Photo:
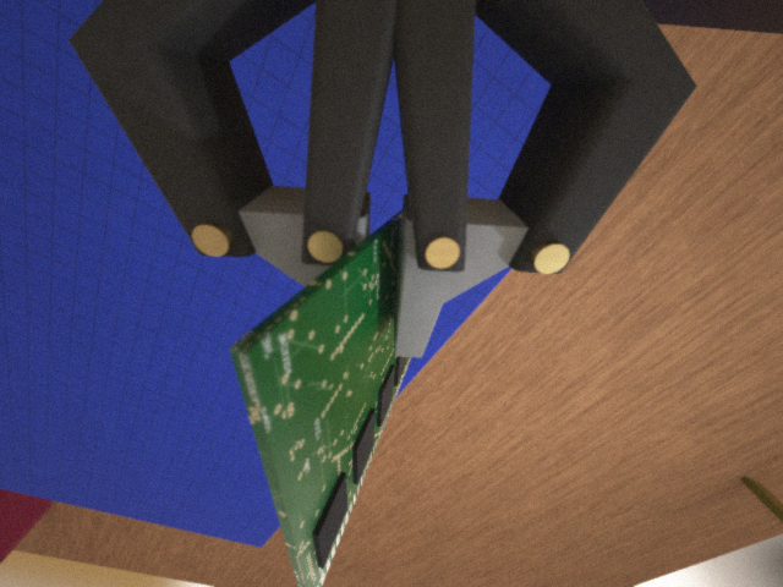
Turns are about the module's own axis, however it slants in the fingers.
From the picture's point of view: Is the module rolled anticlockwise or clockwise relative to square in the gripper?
Clockwise
